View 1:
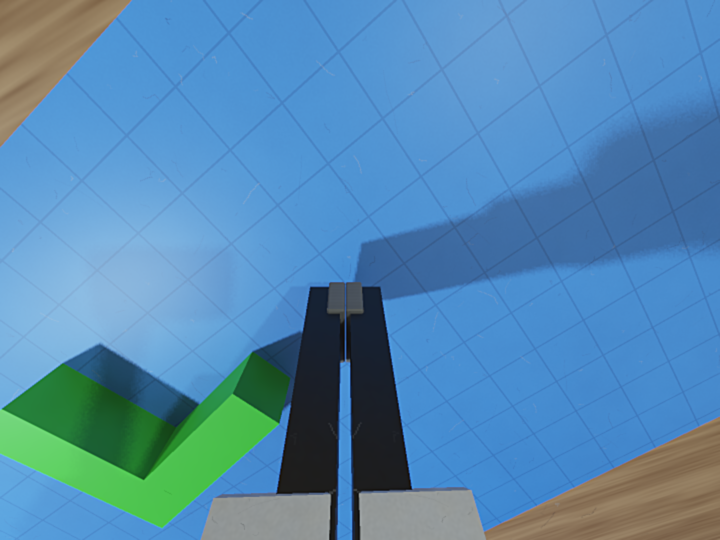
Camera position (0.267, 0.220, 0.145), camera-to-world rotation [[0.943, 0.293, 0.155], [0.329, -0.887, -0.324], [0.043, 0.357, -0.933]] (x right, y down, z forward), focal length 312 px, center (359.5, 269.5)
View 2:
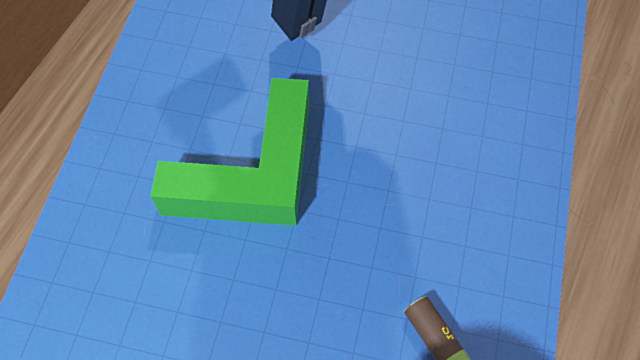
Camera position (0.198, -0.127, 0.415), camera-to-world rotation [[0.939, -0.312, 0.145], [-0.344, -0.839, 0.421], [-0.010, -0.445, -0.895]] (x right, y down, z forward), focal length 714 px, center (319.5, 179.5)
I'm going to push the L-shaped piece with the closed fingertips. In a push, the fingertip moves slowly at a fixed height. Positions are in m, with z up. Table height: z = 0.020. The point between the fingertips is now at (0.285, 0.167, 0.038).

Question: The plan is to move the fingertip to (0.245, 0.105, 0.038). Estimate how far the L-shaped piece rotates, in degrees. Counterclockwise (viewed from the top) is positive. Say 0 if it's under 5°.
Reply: 0

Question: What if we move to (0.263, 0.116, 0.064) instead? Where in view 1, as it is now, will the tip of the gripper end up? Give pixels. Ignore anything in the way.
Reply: (239, 449)

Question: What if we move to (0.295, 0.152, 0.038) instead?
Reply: (357, 346)
